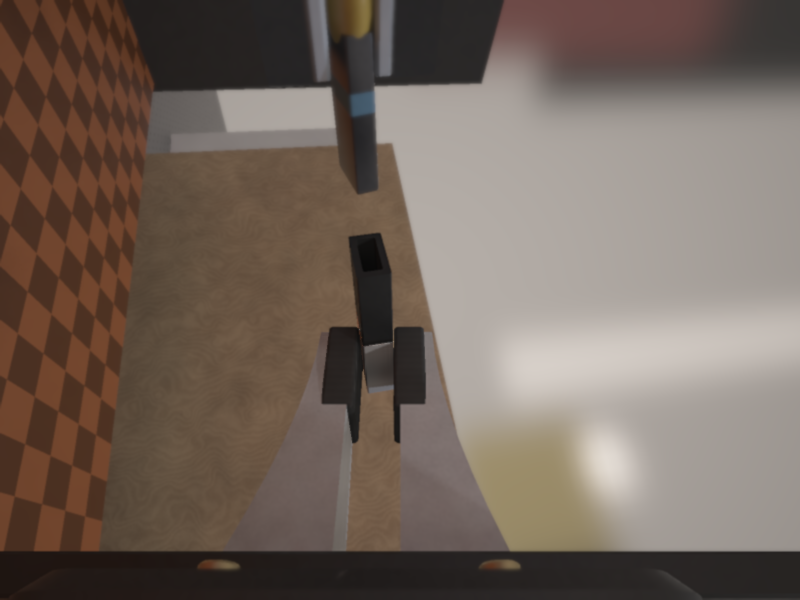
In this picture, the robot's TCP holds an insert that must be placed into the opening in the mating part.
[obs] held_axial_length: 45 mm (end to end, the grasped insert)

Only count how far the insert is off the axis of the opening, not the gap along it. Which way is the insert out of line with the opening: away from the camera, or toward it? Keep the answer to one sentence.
It is out of line toward the camera.
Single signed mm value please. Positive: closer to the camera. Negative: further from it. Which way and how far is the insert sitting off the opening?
4
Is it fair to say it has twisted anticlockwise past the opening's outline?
Yes
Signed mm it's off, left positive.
1 mm
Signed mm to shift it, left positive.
-1 mm
